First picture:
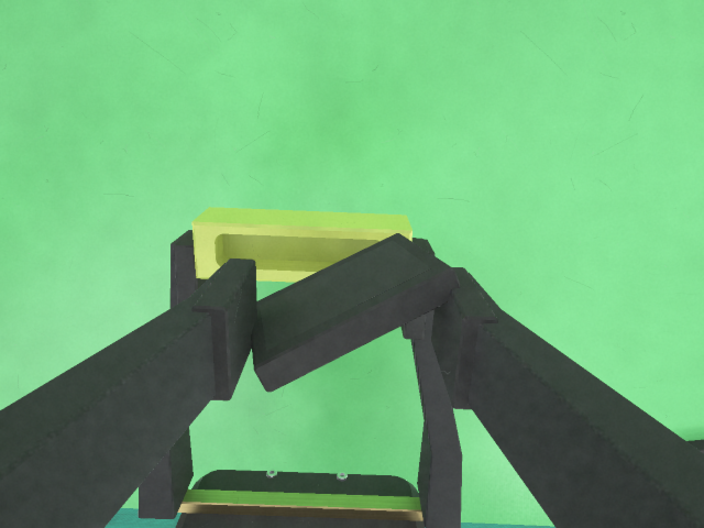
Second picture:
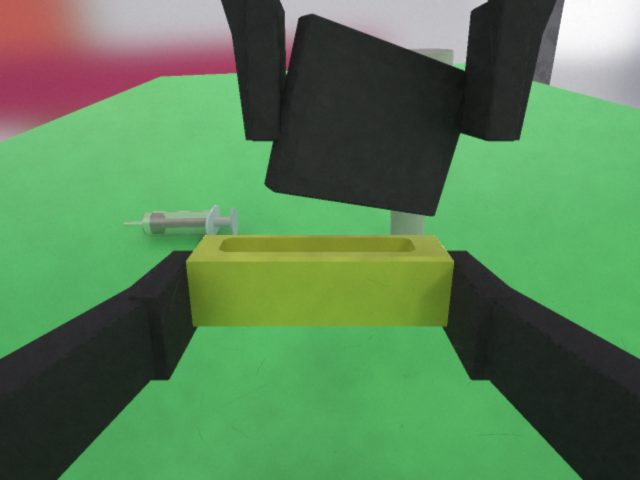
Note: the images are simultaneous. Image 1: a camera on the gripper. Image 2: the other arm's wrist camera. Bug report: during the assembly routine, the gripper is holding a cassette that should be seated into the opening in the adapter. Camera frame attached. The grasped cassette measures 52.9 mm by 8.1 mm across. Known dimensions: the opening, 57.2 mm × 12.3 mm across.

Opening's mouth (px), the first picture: (299, 254)
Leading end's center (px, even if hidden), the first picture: (329, 278)
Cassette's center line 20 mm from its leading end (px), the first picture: (342, 300)
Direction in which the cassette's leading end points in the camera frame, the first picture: [-0.23, -0.27, 0.94]
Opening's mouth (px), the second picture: (317, 244)
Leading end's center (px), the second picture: (355, 202)
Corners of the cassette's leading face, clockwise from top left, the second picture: (265, 186), (419, 210), (433, 216), (274, 192)
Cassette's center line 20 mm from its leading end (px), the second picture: (374, 131)
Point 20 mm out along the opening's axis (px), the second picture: (317, 177)
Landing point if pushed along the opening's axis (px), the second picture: (354, 248)
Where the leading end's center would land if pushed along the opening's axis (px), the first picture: (331, 263)
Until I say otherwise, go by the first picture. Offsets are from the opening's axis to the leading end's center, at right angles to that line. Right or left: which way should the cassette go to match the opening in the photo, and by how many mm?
Left, 11 mm
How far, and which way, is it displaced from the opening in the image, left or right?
11 mm right
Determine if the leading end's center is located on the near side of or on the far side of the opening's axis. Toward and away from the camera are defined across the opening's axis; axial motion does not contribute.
Far side
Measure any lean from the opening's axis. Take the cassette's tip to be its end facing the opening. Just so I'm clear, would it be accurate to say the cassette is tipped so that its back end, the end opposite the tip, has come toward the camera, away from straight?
Yes
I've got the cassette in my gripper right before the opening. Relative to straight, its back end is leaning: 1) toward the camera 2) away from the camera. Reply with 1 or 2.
1
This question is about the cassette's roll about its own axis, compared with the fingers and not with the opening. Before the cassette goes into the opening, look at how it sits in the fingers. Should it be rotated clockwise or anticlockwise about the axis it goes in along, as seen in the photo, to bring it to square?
It should be rotated clockwise.
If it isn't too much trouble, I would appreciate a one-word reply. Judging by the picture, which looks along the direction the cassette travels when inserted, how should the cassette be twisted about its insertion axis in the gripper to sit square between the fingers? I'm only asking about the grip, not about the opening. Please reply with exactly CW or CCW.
CW
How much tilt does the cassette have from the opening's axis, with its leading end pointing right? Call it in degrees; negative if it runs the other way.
-12
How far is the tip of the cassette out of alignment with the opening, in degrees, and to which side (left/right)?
12 degrees, left
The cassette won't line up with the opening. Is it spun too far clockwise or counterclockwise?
It's spun 25° too far counterclockwise.
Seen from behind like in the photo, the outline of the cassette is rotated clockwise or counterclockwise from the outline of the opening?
counterclockwise
